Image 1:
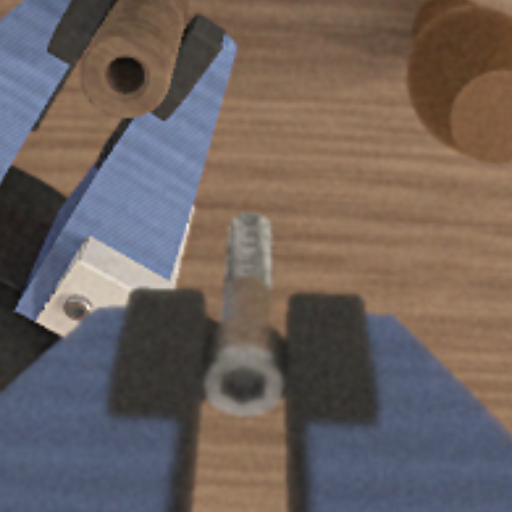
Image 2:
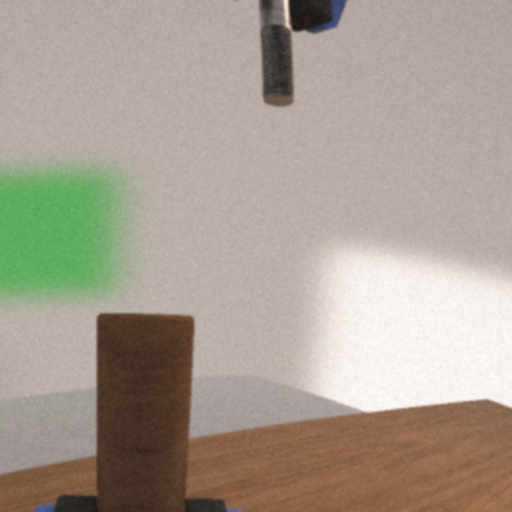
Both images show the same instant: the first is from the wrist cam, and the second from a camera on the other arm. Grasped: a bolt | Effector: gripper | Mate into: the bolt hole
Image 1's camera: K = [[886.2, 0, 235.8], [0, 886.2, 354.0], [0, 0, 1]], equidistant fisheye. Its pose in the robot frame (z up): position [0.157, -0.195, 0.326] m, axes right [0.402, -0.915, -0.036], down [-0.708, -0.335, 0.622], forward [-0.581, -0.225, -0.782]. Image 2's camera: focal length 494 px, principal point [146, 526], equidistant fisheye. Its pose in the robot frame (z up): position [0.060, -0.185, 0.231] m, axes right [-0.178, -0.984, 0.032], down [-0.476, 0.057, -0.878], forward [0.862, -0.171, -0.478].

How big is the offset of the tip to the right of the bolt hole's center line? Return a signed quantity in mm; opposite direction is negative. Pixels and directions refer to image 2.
15
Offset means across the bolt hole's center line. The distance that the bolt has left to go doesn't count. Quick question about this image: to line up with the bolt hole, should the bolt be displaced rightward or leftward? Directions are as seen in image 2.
It should be displaced leftward.
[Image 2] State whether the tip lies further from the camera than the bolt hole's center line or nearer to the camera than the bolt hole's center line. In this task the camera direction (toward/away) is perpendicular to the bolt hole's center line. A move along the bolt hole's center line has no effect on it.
further
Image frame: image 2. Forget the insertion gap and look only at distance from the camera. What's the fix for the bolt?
Move it toward the camera.
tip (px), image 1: [250, 230]
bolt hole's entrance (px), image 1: [124, 77]
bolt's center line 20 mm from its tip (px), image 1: [244, 358]
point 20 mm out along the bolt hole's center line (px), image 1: [100, 138]
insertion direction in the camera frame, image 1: [0.01, -0.58, 0.81]
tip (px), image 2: [278, 101]
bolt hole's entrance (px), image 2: [146, 313]
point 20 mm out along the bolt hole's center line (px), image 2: [150, 146]
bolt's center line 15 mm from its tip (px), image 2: [274, 10]
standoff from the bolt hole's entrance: 29 mm
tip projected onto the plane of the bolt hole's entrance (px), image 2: [271, 321]
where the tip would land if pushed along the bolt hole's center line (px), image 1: [248, 118]
